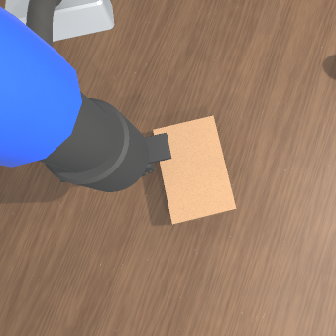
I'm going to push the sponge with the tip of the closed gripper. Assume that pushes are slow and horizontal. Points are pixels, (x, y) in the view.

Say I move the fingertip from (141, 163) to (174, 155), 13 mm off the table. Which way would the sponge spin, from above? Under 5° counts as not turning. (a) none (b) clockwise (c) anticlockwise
b
